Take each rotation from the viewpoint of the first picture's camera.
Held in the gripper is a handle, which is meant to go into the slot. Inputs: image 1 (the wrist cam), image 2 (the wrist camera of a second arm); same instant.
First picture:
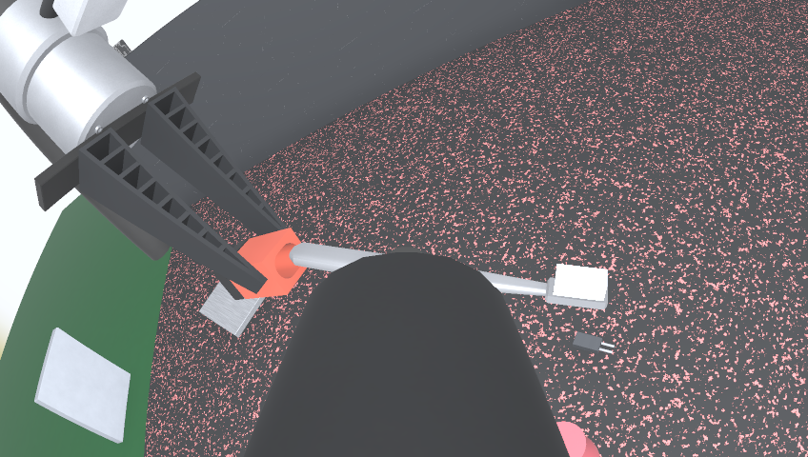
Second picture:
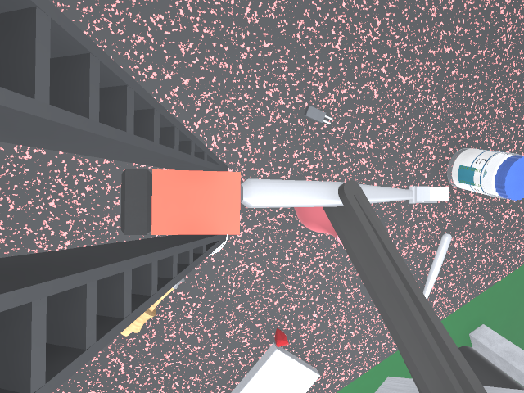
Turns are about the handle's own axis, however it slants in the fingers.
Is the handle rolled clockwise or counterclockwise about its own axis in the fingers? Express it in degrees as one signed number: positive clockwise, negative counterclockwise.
-20

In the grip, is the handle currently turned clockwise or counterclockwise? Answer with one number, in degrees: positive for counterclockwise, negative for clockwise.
20
